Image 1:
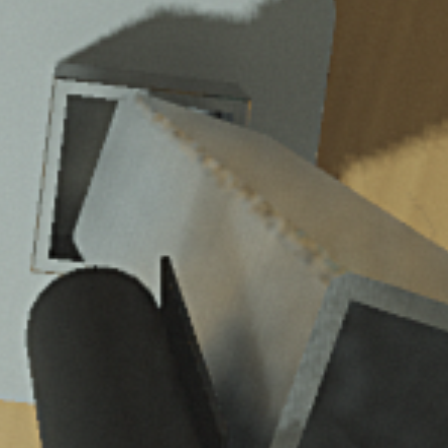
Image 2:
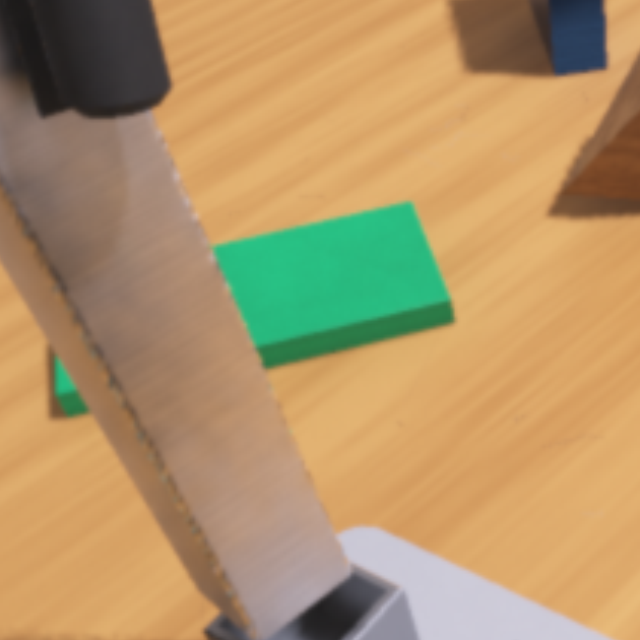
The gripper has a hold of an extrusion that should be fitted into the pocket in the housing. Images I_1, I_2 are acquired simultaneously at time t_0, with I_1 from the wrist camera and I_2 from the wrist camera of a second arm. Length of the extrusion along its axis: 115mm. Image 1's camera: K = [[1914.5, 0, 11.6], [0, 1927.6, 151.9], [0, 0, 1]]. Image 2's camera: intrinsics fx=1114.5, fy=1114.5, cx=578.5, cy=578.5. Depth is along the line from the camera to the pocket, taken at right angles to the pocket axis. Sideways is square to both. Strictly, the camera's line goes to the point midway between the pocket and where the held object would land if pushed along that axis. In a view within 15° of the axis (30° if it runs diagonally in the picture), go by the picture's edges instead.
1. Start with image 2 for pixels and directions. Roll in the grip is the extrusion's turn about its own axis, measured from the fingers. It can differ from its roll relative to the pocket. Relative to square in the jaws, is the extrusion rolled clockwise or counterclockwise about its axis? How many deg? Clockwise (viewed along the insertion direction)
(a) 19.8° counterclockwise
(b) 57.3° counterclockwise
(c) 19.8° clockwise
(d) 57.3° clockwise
c

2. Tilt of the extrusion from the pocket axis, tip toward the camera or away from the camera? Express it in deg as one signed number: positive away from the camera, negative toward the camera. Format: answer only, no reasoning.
-4.7

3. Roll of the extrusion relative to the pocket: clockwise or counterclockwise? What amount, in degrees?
Clockwise, 12.0°

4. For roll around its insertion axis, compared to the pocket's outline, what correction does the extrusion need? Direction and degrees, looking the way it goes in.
Counterclockwise 12.0°

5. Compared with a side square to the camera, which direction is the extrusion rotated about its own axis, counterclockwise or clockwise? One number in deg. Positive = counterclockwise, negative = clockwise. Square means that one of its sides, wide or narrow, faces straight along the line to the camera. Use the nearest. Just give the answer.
15.9

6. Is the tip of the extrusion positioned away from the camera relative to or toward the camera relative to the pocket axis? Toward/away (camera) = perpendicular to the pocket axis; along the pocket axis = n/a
Away

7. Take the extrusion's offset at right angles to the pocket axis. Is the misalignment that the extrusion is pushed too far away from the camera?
Yes
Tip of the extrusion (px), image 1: (174, 191)
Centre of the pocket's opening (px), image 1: (140, 186)
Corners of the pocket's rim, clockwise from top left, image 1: (67, 93), (233, 113), (212, 278), (47, 258)
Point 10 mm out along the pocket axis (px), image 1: (142, 197)
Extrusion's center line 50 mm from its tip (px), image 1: (246, 269)
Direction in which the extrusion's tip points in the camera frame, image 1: [-0.05, -0.13, 0.99]
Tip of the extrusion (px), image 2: (274, 579)
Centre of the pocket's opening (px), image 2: (303, 607)
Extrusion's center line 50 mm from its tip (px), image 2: (148, 336)
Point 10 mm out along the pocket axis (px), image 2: (288, 571)
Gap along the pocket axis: 6.2 mm
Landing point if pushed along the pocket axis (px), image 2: (283, 601)
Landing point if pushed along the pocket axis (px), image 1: (172, 184)
